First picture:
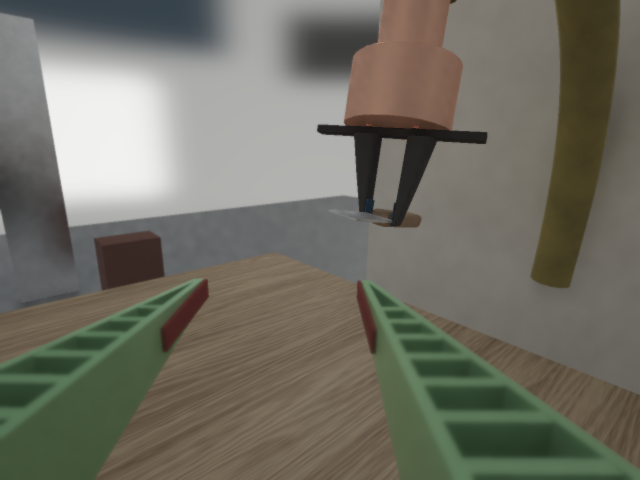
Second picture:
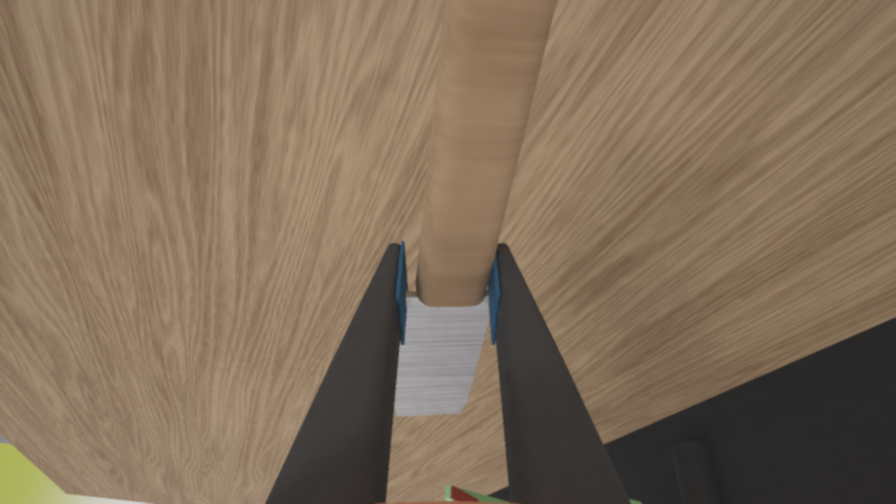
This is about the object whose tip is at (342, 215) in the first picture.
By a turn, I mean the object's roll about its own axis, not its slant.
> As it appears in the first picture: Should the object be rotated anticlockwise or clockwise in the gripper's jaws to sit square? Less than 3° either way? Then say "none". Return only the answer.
anticlockwise
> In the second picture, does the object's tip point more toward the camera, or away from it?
away
